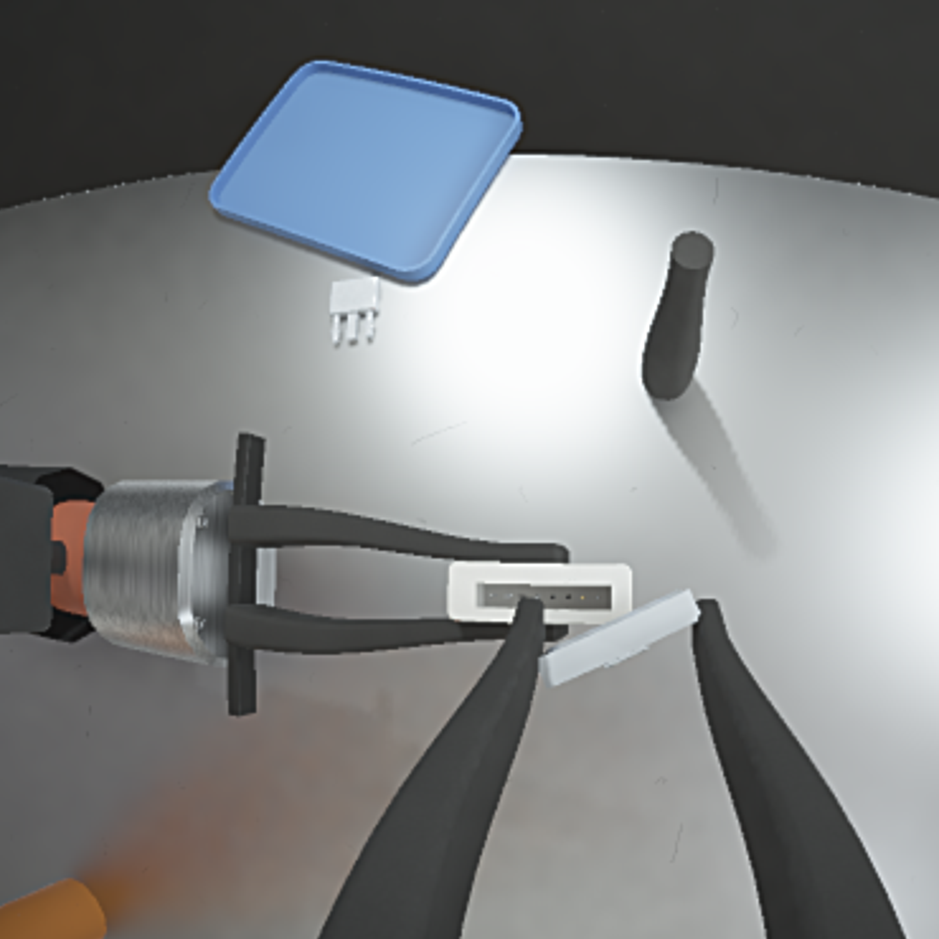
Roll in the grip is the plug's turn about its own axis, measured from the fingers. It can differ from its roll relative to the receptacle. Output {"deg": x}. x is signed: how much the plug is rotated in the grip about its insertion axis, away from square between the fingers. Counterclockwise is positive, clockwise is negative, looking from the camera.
{"deg": 25}
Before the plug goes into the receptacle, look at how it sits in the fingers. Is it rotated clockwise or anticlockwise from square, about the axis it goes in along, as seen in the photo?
It's rotated anticlockwise from square.
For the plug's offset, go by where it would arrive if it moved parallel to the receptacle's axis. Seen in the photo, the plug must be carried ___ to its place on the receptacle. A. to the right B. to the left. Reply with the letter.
B
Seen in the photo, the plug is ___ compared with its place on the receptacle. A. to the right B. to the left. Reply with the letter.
A
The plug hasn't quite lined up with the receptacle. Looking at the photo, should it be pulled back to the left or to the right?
It should be pulled back to the left.
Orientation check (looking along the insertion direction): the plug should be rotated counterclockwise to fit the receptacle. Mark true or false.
False
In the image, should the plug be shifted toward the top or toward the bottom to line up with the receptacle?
Toward the top
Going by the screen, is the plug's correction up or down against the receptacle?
The correction is up on the screen.
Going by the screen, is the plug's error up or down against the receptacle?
The error is down on the screen.
